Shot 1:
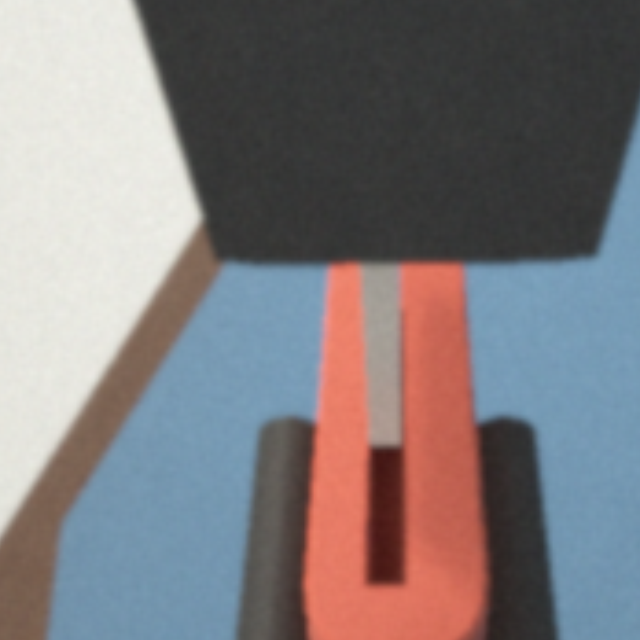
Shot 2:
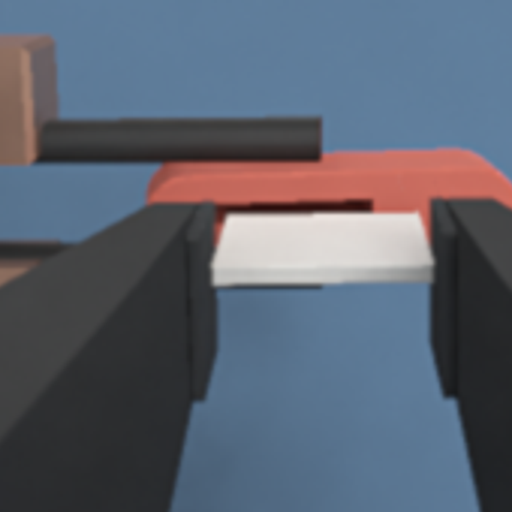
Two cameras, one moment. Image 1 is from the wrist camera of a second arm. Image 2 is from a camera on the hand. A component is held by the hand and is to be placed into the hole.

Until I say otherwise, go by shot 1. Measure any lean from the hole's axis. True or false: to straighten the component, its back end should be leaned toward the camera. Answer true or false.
false

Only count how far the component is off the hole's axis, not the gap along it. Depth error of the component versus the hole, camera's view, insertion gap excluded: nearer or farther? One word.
farther
